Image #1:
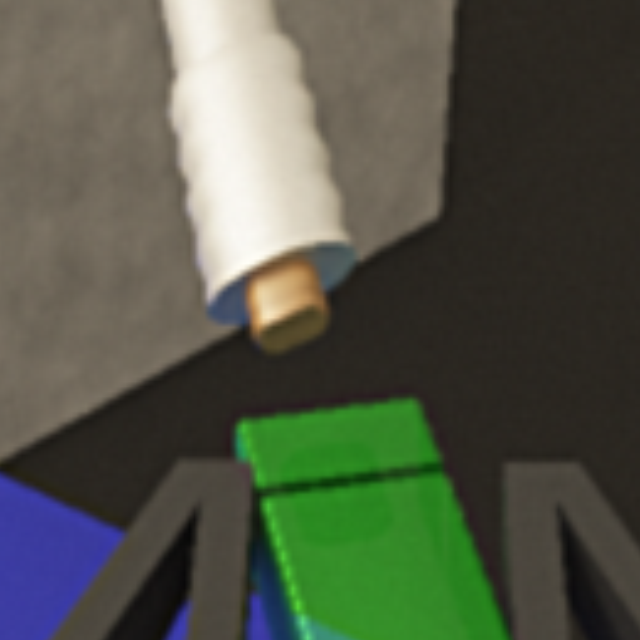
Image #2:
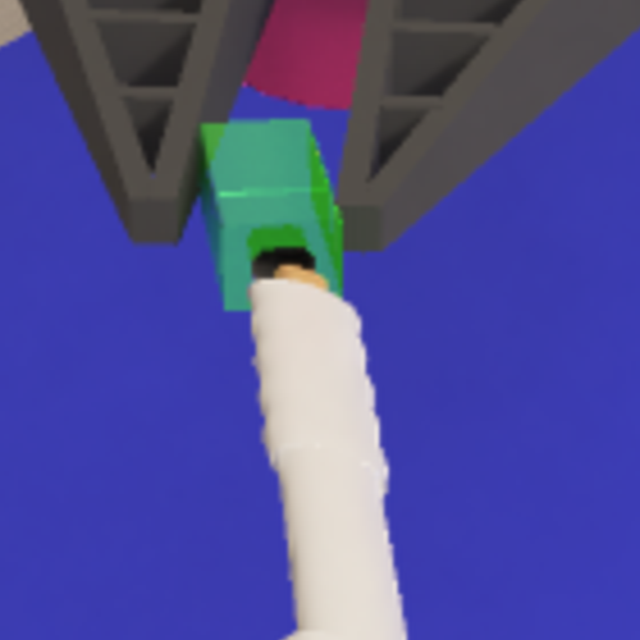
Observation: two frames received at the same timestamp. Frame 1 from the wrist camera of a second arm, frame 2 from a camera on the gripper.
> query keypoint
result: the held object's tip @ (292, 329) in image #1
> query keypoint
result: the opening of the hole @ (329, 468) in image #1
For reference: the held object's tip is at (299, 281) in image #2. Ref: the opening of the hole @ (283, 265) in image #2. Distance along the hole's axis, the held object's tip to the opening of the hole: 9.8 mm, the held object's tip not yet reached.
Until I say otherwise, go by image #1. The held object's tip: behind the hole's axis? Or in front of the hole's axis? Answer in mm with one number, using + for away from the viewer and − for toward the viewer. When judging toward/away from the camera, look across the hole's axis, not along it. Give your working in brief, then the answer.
Image #1: tip at (292, 329), hole at (329, 468)
Image #2: tip at (299, 281), hole at (283, 265)
Let g be the gap along the axis, d the offset away from image #1's camera, and s the offset to the right in image #1
s ≈ 0.6 mm
In image #1 it looks 8.8 mm out along the axis: 0.64 g - 0.77 d = 8.8
In image #2 it looks 1.7 mm out along the axis: 0.46 g + 0.79 d - 0.42 s = 1.7
Solving: g = 9.8 mm, d = -3.3 mm
Answer: -3.3
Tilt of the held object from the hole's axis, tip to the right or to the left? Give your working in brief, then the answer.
Tip at (292, 329)
30 mm back along its center line: (236, 85)
If it were straight, that would be at (209, 87)
The difference has a component of 26.3 px to the right
At about 14.23 px/mm, that's 26.3 / 14.23 = 1.8 mm
Its rear end leans asin(1.8 / 30) = 3° that way, so its tip points to the left
Answer: Left
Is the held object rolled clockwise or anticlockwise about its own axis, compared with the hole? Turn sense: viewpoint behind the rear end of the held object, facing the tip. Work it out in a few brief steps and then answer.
Across its tip, its midline runs from (257, 345) to (326, 313)
Matched to the hole, that would run from (254, 332) to (330, 325)
So it's rolled about 24° clockwise
Answer: Clockwise
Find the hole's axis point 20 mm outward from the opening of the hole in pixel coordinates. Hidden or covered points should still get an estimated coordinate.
(265, 281)
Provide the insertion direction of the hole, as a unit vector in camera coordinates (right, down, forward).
[0.24, 0.51, -0.82]
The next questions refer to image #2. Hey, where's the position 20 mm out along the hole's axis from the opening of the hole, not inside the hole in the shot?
(313, 371)
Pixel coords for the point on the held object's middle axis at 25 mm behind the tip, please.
(321, 426)
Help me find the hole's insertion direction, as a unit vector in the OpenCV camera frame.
[-0.21, -0.49, 0.84]
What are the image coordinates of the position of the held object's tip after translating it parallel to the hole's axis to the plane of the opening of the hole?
(285, 232)
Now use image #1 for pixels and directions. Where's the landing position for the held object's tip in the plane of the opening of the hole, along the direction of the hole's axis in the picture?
(325, 424)
